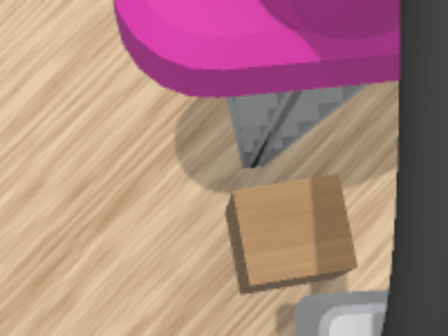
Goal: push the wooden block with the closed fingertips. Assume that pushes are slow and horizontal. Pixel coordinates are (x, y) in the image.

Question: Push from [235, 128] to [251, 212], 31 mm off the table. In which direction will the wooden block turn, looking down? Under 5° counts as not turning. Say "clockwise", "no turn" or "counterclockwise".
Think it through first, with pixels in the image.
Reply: In the image, it goes mostly down.
The center of mass is at [286, 237]. Projected to the push's height, it's at [292, 231].
The push's line passes left of the center of mass.
Pushing down, left of the center of mass, turns it counterclockwise.
Answer: counterclockwise
